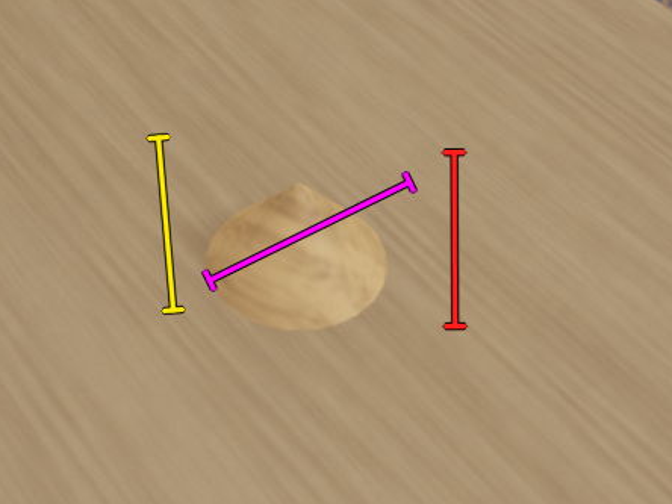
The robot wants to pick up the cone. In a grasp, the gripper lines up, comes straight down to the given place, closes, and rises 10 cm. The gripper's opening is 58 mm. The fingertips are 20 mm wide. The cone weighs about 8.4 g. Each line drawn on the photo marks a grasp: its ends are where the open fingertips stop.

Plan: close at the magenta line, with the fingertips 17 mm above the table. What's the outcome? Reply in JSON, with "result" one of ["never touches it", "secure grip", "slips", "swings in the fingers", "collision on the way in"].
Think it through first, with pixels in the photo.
Open fingertips: [209, 280] and [409, 182]
Way in: clear.
The fingers overlap it by 8 mm from their tips.
They meet a corner or a slope.
That's too steep for friction to hold.
Answer: {"result": "slips"}
